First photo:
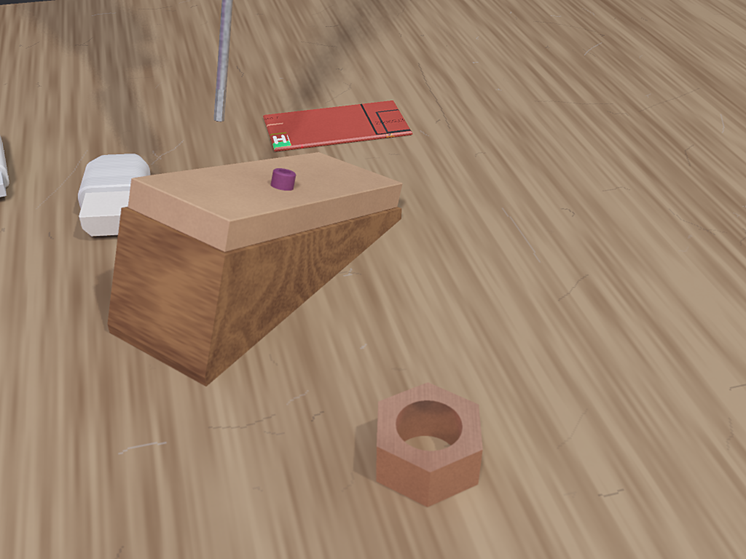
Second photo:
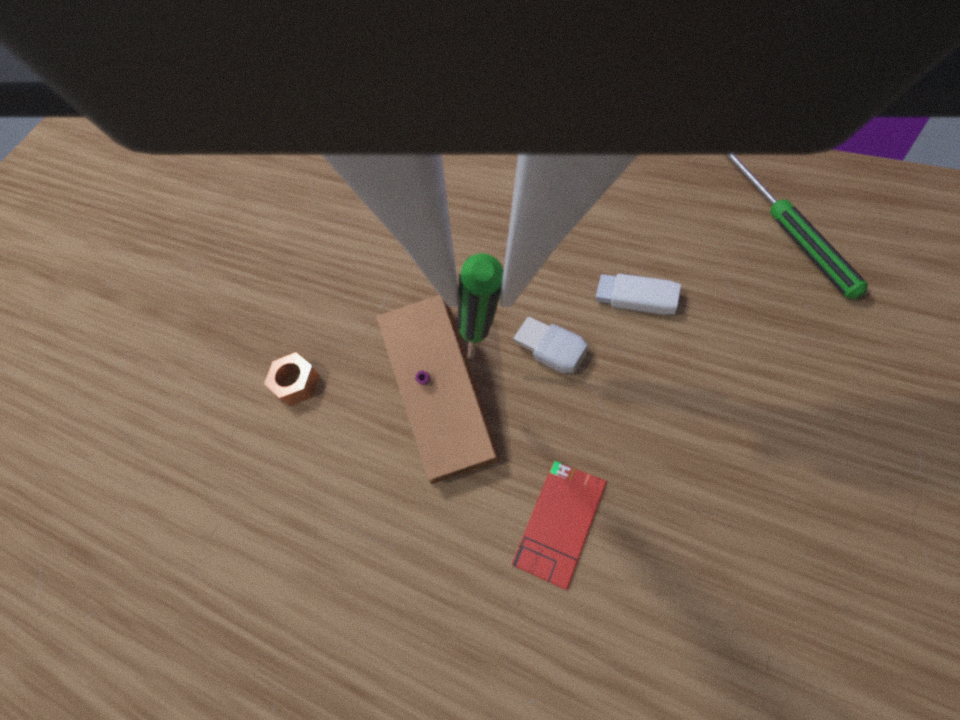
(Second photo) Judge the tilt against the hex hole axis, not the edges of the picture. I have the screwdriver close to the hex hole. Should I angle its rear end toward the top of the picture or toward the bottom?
Bottom
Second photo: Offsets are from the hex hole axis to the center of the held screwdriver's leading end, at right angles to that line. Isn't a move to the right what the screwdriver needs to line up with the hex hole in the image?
No
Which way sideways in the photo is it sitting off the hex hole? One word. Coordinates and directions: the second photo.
right
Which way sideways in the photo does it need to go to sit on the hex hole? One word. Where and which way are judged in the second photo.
left
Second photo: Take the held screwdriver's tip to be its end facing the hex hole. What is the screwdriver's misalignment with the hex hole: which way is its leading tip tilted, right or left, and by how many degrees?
Left, 5 degrees
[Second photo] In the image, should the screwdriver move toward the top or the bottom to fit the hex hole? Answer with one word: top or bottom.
bottom
